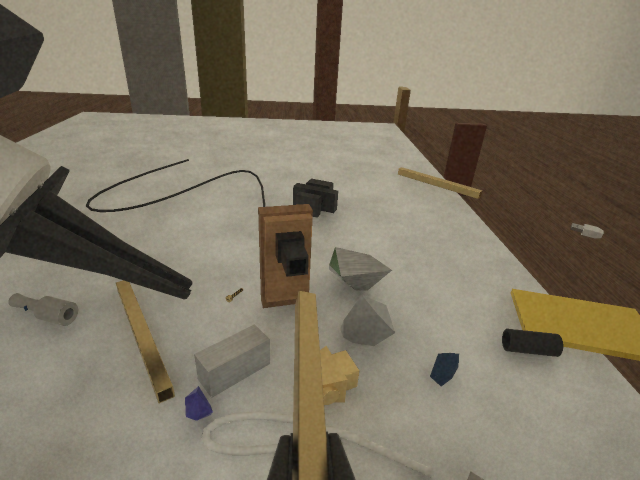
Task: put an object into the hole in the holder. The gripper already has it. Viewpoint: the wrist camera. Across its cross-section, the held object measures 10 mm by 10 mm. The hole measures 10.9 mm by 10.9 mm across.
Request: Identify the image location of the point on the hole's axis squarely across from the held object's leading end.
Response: (312,304)
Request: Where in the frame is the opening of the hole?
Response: (297,266)
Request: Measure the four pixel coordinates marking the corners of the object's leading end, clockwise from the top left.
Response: (298,290), (316,293), (311,308), (295,305)
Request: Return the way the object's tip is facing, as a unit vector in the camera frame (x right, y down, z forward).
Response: [-0.04, -0.39, 0.92]
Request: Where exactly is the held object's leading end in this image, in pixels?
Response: (305,299)
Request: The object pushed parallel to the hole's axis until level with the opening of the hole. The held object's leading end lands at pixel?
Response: (291,262)
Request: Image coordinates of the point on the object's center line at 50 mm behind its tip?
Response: (307,357)
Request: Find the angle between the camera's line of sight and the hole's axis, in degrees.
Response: 36°
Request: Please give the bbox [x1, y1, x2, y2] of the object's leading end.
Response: [295, 290, 316, 308]
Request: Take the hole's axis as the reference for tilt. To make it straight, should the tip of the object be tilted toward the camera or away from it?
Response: The tip should be tilted 11° toward the camera.
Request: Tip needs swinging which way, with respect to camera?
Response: Toward the camera.
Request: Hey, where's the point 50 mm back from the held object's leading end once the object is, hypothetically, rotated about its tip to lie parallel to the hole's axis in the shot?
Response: (330,365)
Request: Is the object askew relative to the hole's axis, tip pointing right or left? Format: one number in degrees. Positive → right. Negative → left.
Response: 10
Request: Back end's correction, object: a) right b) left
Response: a
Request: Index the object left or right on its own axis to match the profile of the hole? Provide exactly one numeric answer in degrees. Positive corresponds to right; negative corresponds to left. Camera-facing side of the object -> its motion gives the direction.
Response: -12
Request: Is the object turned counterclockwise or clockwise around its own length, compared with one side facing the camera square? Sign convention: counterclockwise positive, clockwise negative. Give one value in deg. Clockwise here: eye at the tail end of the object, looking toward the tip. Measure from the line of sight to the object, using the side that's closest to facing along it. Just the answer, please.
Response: -14
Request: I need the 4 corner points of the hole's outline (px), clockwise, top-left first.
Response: (289,260), (305,259), (305,272), (289,274)
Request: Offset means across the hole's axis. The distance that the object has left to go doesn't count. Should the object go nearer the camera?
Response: No
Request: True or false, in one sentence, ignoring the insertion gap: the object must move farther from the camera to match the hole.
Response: True, it must move farther from the camera.
